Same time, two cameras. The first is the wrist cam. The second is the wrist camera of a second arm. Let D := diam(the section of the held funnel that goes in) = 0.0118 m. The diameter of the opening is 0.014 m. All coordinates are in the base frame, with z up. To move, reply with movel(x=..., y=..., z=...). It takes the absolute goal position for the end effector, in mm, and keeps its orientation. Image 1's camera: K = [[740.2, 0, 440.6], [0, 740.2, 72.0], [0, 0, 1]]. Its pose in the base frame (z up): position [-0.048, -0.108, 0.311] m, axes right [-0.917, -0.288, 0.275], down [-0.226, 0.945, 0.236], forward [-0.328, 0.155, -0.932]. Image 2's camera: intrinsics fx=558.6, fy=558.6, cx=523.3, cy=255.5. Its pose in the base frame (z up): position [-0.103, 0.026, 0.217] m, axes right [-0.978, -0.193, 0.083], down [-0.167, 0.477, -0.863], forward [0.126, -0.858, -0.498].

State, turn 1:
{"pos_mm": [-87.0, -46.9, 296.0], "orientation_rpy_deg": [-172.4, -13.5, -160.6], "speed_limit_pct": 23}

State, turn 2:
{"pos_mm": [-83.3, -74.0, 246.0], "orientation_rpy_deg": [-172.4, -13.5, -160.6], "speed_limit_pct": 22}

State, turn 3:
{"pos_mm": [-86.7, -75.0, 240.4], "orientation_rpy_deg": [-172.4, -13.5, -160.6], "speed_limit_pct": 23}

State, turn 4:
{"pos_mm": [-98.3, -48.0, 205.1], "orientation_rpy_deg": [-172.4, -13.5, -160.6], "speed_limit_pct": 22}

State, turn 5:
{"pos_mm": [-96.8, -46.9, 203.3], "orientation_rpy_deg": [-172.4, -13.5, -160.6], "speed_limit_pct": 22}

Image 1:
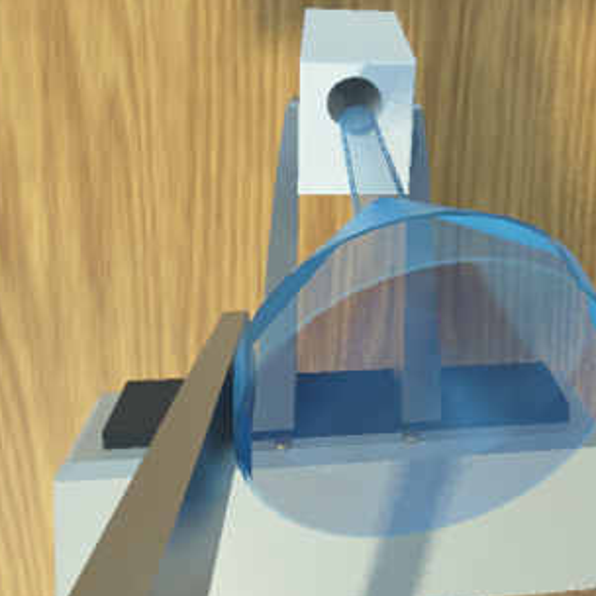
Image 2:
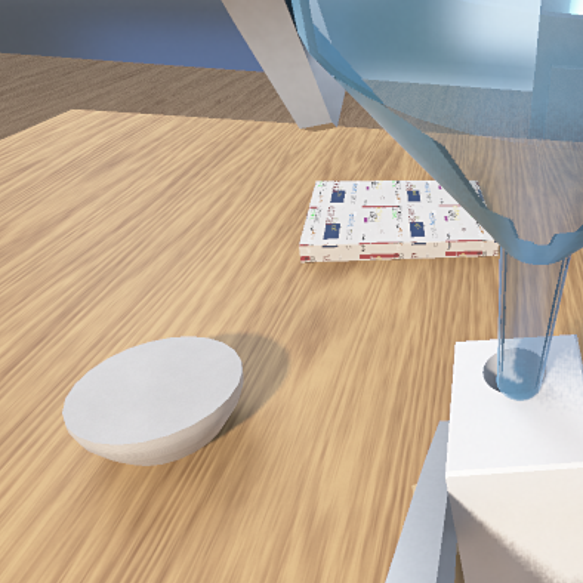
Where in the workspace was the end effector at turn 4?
[-98.3, -48.0, 205.1]
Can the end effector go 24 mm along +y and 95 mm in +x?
movel(x=-1.8, y=-22.9, z=203.3)
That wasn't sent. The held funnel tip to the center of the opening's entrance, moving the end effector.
movel(x=-95.0, y=-51.1, z=202.3)
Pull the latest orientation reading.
[-172.4, -13.5, -160.6]
